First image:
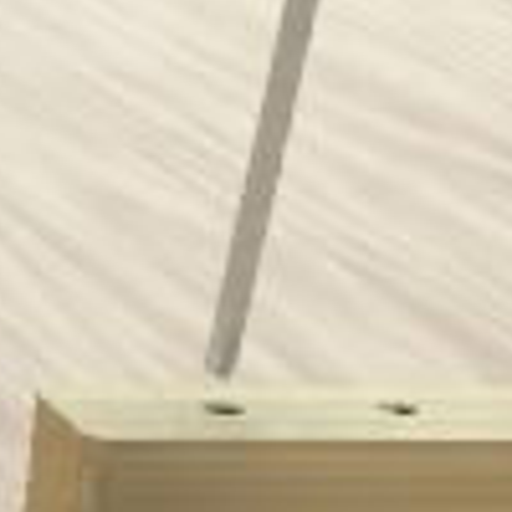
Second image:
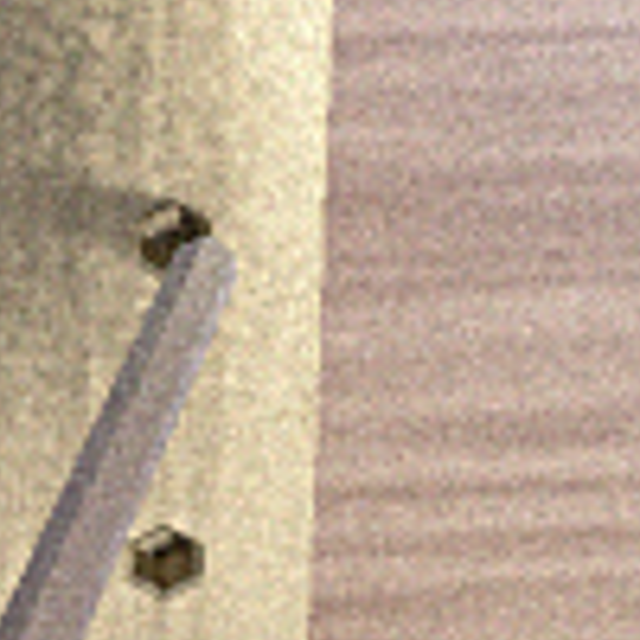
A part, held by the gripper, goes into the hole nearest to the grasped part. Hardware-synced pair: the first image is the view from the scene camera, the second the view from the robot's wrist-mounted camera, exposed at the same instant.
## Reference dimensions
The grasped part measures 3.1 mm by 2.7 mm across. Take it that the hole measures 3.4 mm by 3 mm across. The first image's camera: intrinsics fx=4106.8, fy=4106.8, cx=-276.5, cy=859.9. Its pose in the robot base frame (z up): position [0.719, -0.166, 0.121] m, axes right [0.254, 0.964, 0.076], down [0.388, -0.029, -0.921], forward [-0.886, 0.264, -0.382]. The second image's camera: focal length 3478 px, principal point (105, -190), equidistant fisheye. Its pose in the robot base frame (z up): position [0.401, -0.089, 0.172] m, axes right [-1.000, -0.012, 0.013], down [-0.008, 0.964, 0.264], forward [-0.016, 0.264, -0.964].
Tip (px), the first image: (218, 371)
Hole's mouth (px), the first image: (222, 408)
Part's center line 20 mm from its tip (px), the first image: (265, 163)
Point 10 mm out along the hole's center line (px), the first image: (237, 297)
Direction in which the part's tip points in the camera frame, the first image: [-0.13, 0.82, 0.56]
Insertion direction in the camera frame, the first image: [-0.08, 0.92, 0.38]
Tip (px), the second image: (207, 263)
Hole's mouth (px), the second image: (171, 242)
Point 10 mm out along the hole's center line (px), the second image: (178, 330)
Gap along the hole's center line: 3 mm
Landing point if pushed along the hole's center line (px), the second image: (204, 239)
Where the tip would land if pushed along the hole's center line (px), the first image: (214, 402)

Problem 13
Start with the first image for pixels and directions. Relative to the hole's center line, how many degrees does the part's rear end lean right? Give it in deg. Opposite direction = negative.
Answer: 5

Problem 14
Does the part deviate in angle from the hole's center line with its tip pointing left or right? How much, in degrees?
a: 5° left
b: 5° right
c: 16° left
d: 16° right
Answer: a

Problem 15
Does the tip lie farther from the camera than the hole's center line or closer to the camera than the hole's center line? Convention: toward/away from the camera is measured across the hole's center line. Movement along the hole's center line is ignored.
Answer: Farther

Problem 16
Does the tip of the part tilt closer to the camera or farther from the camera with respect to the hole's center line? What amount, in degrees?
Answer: 11° farther

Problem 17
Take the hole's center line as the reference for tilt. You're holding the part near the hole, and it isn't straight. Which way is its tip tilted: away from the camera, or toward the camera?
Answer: away
